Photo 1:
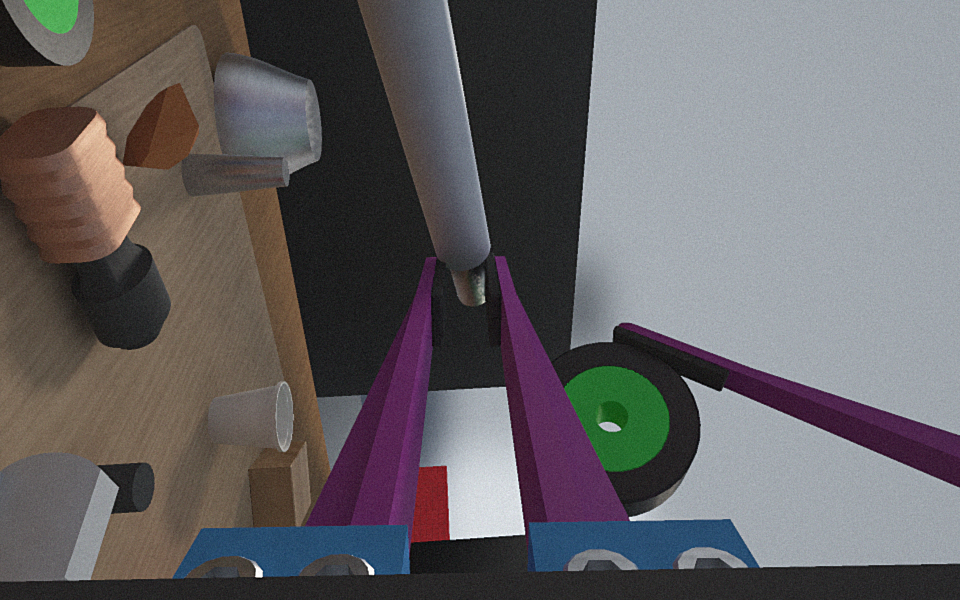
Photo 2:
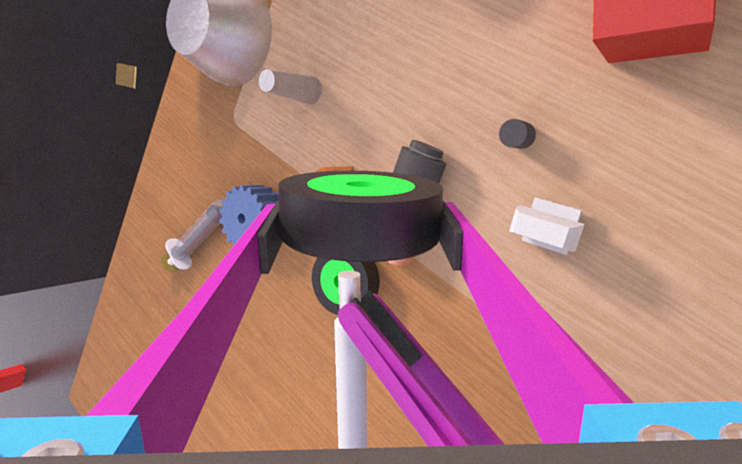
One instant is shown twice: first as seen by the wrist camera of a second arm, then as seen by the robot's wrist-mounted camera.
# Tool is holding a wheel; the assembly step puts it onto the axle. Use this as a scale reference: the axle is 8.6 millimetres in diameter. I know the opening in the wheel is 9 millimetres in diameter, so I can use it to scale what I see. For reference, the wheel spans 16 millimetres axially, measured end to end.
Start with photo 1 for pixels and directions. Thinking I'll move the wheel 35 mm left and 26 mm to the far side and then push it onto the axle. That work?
Not yet. Swing the wheel's back end 2° to the far side, pivoting on its leading end. Then make that move, and slide it straight on.
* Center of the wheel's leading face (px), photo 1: (611, 416)
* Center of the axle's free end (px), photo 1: (473, 292)
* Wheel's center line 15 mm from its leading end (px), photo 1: (608, 435)
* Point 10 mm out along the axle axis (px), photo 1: (478, 310)
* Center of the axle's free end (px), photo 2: (349, 274)
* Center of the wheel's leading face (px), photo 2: (359, 235)
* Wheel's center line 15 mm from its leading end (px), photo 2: (361, 186)
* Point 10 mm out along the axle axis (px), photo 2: (348, 250)
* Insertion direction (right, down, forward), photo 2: [0.01, 0.96, 0.27]
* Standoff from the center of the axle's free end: 28 mm
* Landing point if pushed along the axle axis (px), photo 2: (361, 322)
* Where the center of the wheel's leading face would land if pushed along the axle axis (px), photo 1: (619, 374)
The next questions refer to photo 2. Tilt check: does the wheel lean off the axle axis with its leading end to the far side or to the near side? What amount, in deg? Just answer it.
Far side, 1°
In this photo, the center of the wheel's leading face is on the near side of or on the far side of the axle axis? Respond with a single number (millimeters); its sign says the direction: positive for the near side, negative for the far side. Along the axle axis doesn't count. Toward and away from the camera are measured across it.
43
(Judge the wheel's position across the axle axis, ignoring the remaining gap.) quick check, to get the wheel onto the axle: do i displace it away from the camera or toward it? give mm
away from the camera, 43 mm
